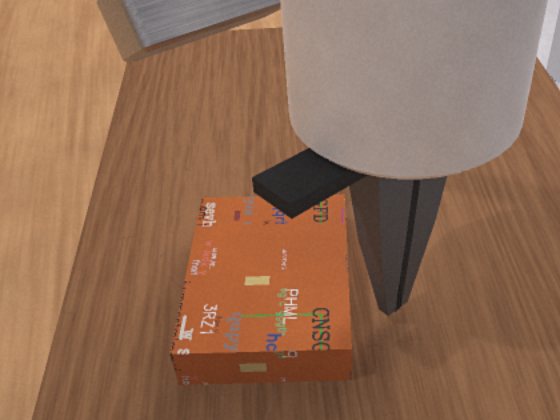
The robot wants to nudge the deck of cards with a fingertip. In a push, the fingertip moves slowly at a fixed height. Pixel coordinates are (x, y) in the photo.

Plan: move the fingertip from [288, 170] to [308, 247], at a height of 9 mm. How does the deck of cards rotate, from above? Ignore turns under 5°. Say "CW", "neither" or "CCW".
CW
